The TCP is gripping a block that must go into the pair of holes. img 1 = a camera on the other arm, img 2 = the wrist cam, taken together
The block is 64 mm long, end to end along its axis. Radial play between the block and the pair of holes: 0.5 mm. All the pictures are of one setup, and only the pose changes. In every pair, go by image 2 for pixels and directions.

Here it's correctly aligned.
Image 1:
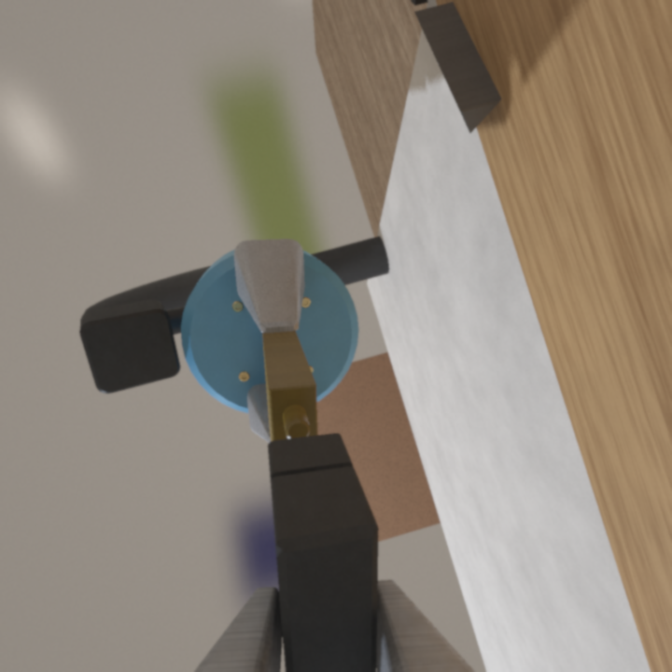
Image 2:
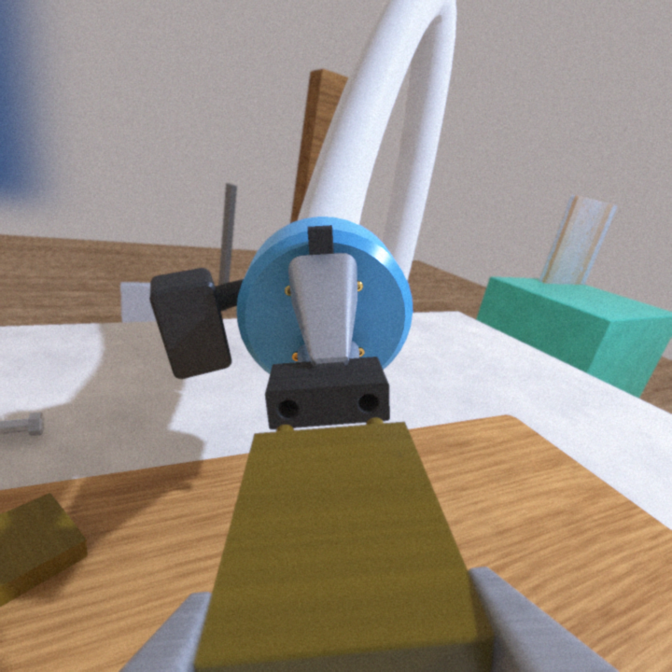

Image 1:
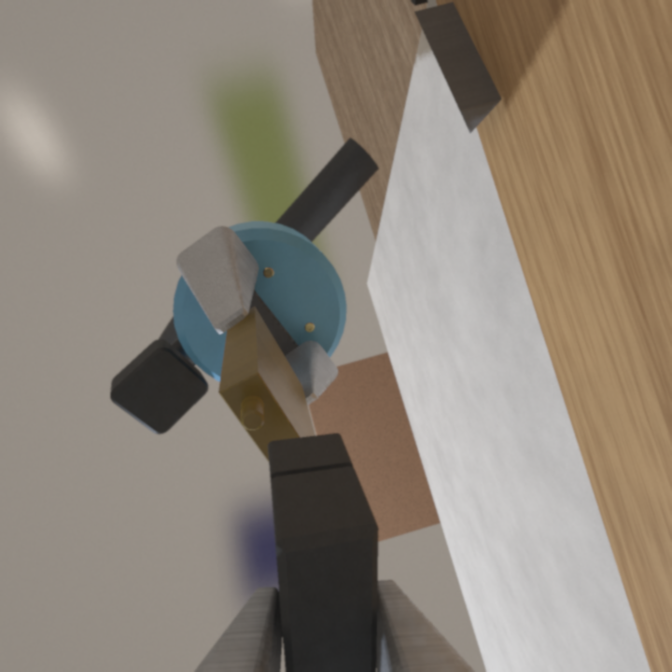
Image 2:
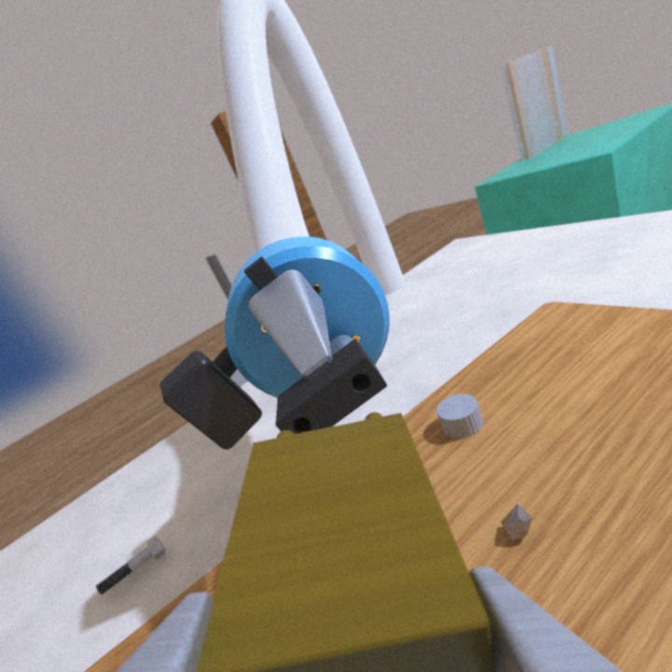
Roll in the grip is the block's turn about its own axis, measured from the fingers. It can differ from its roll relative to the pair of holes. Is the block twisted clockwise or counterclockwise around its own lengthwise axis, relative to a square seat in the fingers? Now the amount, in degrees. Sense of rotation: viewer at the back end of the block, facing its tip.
counterclockwise, 8°
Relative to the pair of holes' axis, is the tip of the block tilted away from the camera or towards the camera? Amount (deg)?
towards, 2°
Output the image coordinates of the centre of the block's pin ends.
(330, 428)
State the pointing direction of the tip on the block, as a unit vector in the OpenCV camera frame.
[-0.05, -0.30, 0.95]

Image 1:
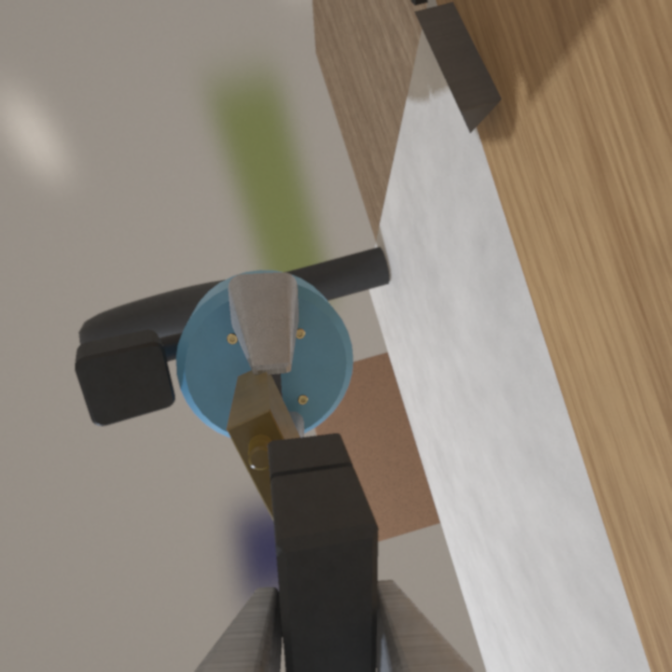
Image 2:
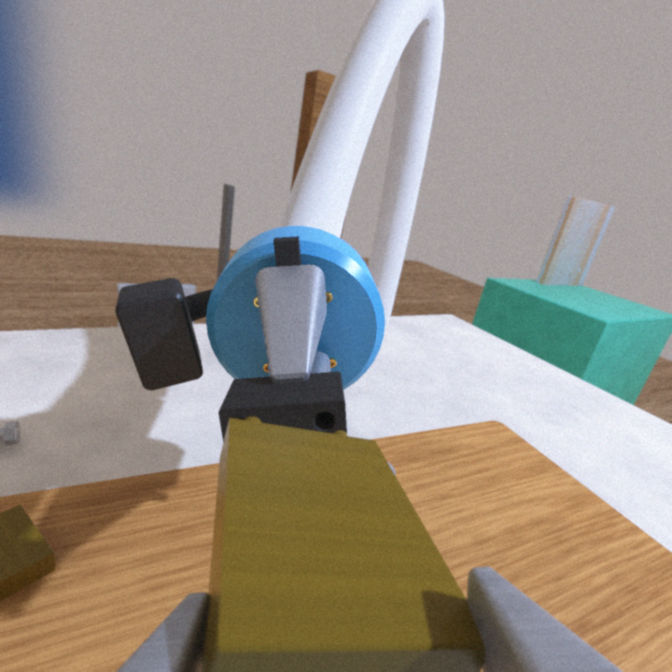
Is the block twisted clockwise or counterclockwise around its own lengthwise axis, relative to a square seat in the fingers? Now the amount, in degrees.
clockwise, 20°
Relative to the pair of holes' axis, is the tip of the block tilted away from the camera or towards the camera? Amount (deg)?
away, 1°
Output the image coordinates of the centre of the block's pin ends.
(296, 431)
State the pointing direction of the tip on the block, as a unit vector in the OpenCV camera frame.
[-0.22, -0.30, 0.93]
